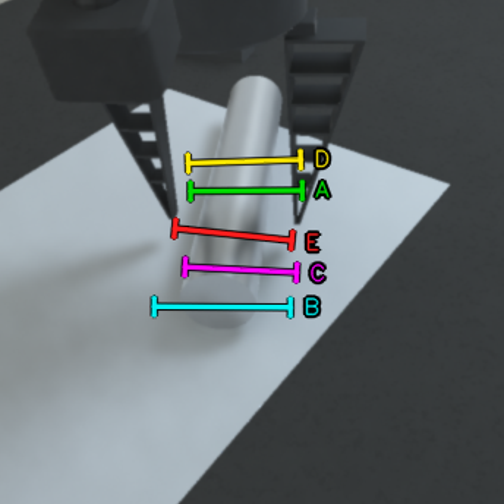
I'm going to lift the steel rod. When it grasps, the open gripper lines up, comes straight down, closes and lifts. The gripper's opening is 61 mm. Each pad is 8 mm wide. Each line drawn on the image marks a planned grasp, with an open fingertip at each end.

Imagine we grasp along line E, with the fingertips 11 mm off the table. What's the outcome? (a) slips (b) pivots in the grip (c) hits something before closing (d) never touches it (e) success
b
